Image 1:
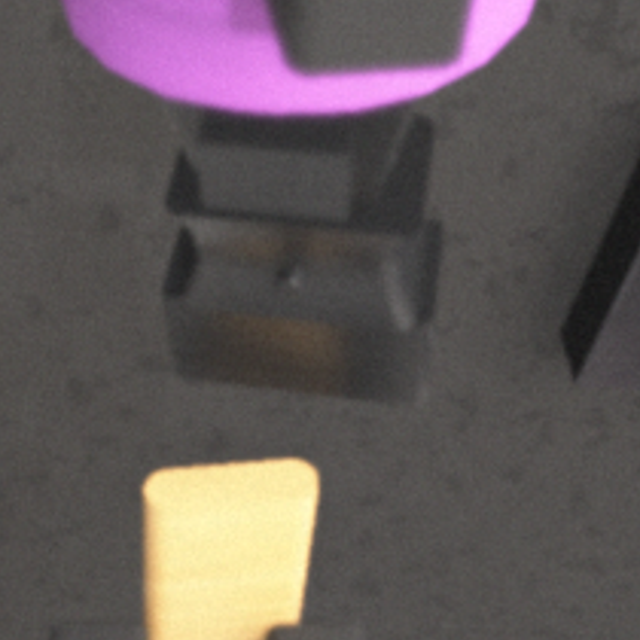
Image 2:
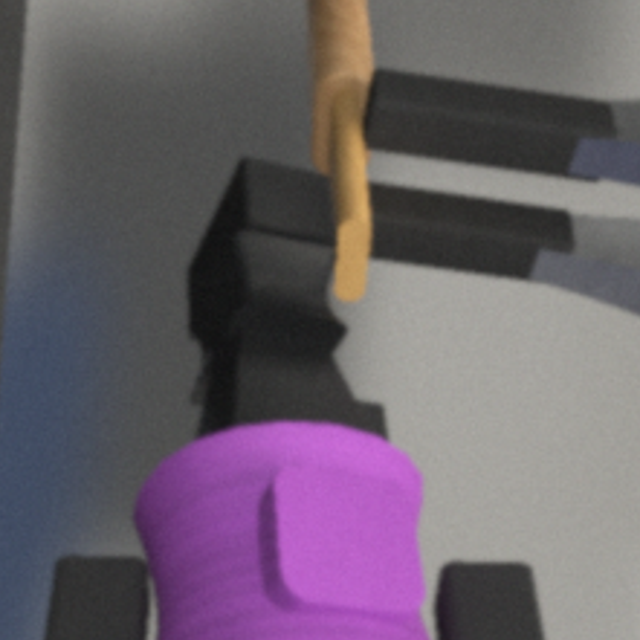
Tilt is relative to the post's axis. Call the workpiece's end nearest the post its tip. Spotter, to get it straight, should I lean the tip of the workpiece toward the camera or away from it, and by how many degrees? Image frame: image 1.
Toward the camera, 5.3°

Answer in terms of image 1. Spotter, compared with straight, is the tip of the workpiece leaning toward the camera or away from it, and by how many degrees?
Away from the camera, 5.3°

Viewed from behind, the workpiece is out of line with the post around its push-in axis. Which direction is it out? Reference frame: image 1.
Clockwise

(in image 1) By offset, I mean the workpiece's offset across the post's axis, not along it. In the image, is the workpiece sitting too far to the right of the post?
Yes

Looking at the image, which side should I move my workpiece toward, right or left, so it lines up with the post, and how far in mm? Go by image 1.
Left, 5.4 mm

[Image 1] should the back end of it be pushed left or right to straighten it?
right

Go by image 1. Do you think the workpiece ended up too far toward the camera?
No

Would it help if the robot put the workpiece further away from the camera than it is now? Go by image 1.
No

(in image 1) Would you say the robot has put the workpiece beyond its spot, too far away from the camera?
Yes
